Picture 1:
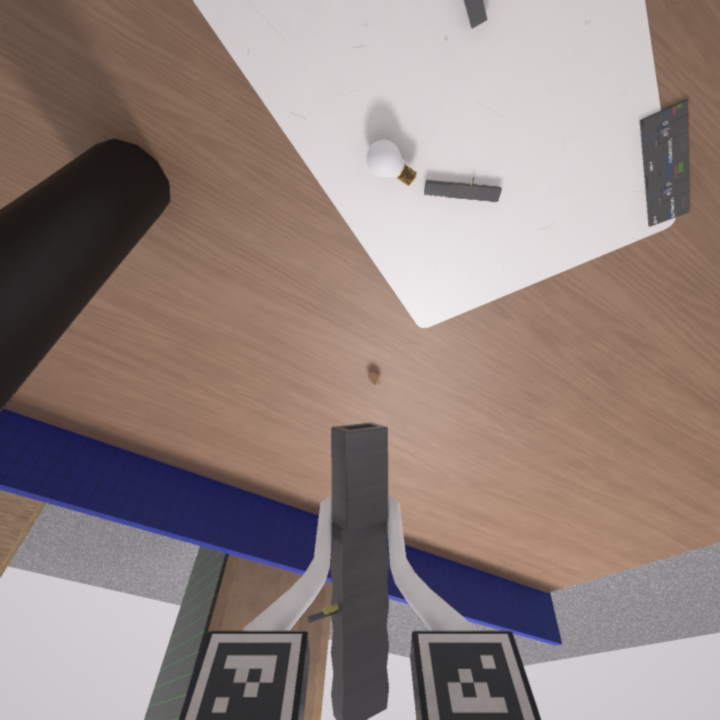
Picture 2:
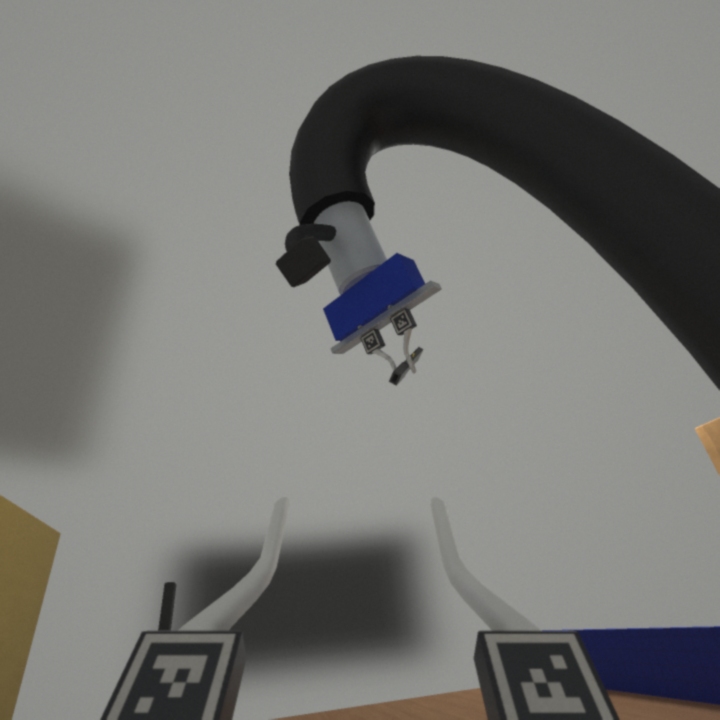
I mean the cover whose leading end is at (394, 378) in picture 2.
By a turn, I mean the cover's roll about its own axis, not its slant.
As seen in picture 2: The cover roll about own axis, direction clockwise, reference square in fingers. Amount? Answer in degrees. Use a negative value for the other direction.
-32
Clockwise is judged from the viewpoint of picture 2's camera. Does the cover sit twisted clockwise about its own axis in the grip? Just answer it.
No
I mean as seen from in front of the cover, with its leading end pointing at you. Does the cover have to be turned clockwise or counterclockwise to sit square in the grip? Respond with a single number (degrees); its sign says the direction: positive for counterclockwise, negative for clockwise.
-32
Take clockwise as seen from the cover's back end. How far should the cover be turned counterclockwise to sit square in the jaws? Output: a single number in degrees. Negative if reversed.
32
